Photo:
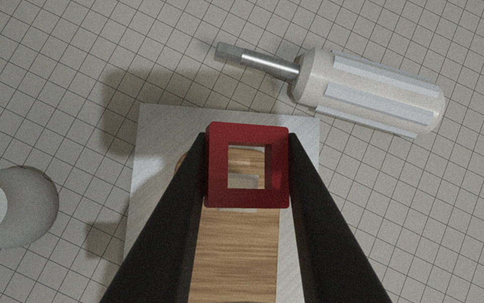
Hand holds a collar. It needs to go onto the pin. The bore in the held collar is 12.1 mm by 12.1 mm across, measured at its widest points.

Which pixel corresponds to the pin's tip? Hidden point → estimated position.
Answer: (239, 192)
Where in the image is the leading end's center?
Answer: (243, 167)
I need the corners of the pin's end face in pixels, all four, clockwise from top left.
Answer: (227, 177), (253, 179), (251, 206), (225, 204)
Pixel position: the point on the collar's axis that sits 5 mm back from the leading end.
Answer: (249, 165)
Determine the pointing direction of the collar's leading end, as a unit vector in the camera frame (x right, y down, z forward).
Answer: [-0.30, 0.16, 0.94]
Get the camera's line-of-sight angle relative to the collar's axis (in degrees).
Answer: 19
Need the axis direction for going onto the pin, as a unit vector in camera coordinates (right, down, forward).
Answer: [-0.09, 0.16, 0.98]
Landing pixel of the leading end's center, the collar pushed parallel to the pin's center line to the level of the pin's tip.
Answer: (241, 170)
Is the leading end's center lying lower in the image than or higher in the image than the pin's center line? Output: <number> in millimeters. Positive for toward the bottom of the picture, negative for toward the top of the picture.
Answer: -6.3
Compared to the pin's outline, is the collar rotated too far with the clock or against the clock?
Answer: against
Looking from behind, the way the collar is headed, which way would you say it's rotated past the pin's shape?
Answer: Counterclockwise.
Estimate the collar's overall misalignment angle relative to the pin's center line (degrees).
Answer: 12
